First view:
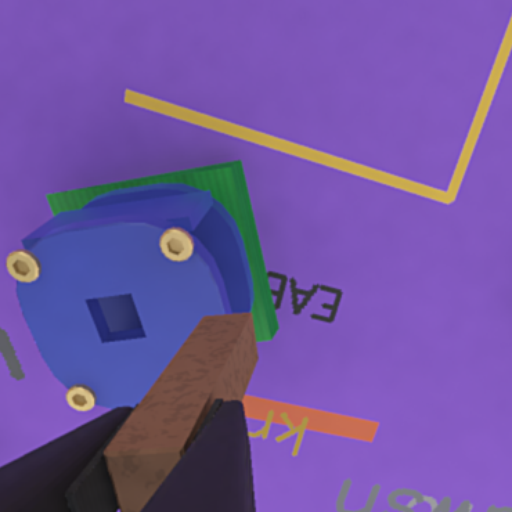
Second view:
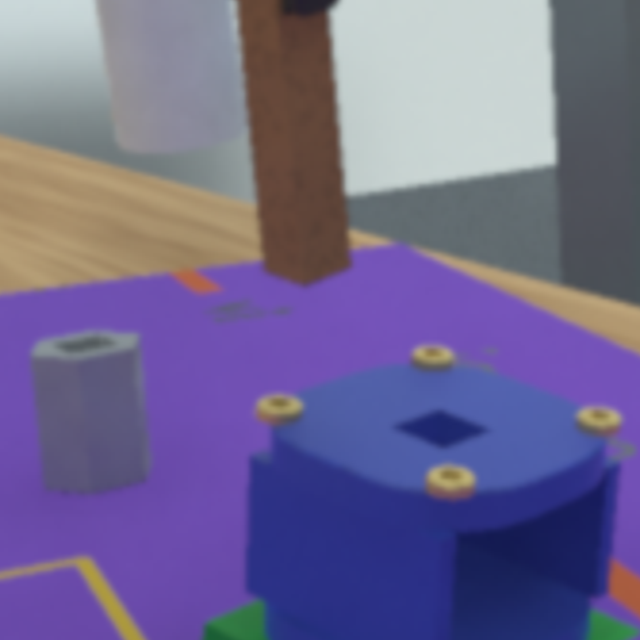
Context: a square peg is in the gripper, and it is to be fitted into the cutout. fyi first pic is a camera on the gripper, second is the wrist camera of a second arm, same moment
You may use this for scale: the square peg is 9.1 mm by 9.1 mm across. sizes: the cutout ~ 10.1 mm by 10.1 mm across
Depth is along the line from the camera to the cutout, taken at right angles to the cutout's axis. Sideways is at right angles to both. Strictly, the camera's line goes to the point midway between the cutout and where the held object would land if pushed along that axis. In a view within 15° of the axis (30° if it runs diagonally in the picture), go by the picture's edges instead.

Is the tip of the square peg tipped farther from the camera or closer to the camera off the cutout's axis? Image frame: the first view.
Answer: Farther
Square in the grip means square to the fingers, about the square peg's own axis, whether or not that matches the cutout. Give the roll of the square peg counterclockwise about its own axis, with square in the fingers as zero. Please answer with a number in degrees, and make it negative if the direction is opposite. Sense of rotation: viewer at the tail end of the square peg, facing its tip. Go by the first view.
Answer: 0
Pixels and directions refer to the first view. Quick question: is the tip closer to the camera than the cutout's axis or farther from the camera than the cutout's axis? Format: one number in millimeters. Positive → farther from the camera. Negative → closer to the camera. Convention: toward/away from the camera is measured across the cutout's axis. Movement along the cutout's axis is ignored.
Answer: -18.8
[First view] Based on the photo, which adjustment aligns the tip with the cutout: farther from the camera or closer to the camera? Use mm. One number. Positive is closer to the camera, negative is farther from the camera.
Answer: -18.8
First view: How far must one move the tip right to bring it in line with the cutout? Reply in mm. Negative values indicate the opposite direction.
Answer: -20.8
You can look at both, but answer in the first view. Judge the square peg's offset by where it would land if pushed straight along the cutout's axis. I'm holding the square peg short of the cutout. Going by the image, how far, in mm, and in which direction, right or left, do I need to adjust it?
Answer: 20.8 mm, left
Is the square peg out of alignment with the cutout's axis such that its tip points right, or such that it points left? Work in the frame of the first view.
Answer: Right
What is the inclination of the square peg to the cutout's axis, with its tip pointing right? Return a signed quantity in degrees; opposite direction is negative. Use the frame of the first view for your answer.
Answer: 3
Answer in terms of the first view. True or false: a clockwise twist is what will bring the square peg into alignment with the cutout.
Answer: False
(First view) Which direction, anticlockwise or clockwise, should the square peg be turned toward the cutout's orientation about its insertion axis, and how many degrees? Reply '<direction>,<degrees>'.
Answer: anticlockwise,4
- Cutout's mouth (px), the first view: (116, 318)
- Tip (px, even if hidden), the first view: (231, 336)
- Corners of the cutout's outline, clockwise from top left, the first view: (84, 299), (131, 293), (146, 337), (102, 343)
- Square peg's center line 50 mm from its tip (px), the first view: (165, 459)
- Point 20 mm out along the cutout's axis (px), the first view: (82, 362)
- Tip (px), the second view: (308, 272)
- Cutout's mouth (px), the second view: (441, 428)
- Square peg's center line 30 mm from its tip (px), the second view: (289, 73)
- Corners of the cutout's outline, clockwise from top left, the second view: (389, 427), (439, 409), (492, 430), (443, 449)
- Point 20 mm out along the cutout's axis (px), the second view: (450, 293)
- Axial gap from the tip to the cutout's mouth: 15.5 mm
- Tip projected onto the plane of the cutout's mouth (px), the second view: (304, 371)
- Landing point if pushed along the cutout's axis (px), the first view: (244, 304)
